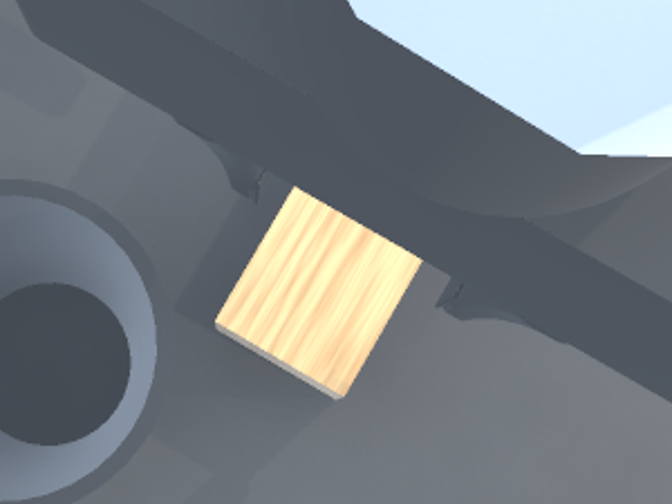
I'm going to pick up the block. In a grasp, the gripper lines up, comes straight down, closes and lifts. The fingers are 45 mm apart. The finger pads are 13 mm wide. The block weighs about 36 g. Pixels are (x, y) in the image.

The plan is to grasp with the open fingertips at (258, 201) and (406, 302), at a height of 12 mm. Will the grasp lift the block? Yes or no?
Yes
